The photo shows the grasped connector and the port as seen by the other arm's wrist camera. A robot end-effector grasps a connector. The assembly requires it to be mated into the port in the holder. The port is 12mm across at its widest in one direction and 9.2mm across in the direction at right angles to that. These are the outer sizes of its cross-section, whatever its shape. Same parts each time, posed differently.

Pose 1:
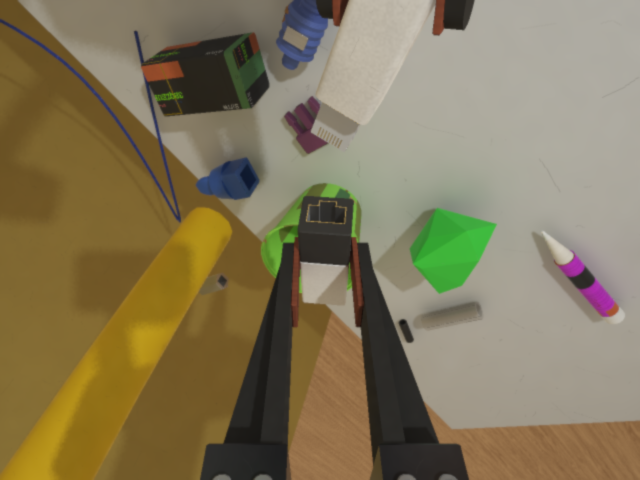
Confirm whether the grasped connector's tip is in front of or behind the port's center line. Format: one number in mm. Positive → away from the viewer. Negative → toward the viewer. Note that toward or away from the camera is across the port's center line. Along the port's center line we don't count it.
+11.2
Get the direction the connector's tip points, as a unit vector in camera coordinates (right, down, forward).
[-0.28, 0.45, 0.85]

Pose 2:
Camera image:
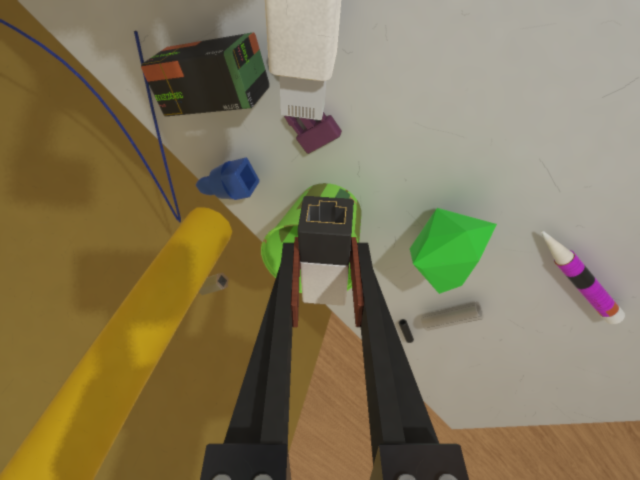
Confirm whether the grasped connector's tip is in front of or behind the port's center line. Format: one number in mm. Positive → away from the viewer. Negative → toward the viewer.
+12.9
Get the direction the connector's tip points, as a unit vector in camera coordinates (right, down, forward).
[-0.03, 0.54, 0.84]
